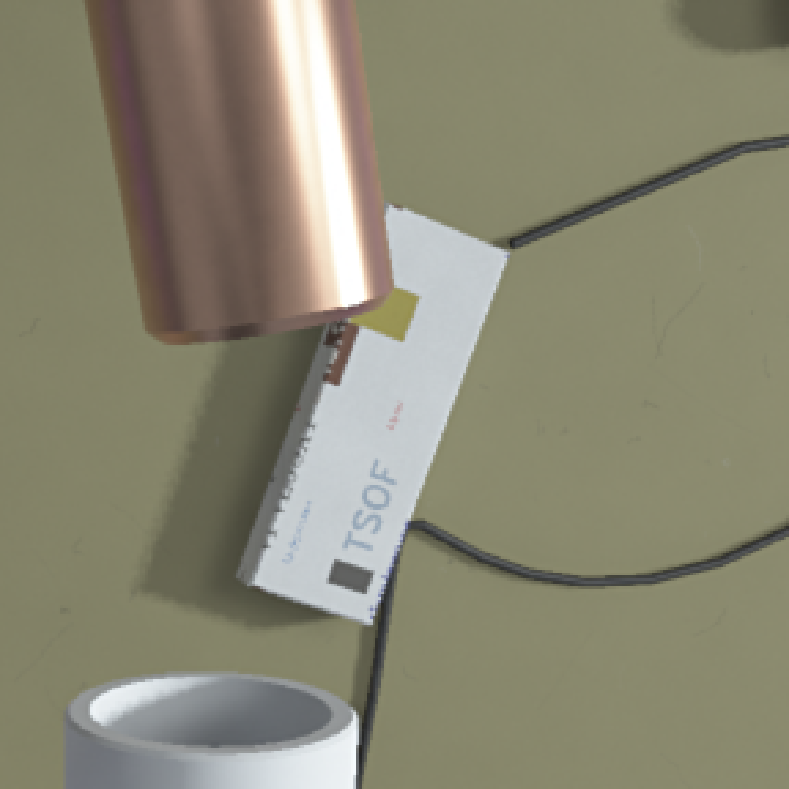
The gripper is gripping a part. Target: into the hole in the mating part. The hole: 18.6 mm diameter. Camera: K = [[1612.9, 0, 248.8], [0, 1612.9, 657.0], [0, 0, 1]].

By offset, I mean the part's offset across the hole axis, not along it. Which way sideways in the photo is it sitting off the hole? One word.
right

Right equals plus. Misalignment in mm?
3.7 mm

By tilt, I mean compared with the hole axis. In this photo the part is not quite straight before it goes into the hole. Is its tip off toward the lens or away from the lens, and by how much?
Away from the lens, 2.1°

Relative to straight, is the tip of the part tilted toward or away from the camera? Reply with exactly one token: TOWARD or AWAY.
AWAY

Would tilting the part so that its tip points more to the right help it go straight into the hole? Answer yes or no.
no
